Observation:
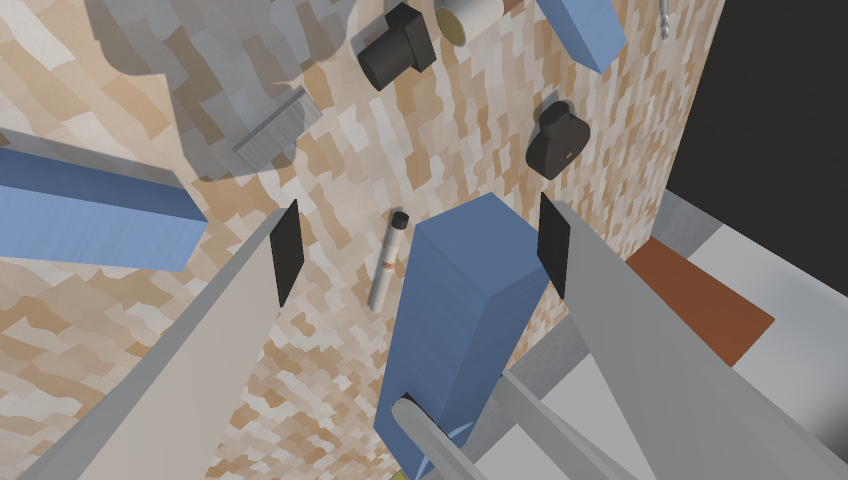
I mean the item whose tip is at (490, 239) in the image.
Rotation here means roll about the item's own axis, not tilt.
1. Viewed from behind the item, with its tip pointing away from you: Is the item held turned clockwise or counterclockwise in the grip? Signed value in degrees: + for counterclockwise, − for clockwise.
13
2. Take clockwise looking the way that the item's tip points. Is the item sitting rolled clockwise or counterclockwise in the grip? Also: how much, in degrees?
Counterclockwise, 13°
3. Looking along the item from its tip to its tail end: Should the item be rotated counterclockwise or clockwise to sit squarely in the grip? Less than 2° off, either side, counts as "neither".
Counterclockwise
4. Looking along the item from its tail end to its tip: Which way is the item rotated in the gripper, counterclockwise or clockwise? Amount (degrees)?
Counterclockwise, 13°
